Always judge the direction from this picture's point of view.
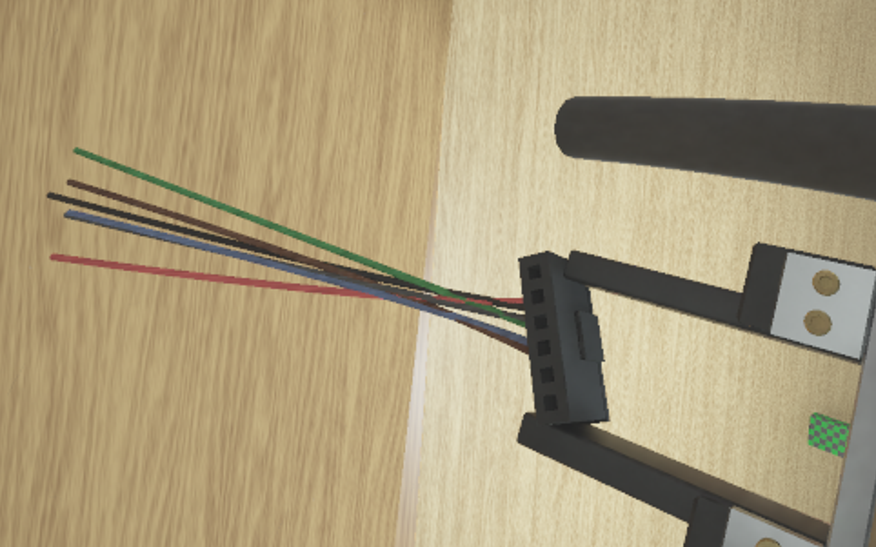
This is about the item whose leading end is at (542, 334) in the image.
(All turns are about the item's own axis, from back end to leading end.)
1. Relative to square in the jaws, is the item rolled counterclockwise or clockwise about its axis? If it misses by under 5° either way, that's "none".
counterclockwise
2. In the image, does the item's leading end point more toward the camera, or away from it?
toward
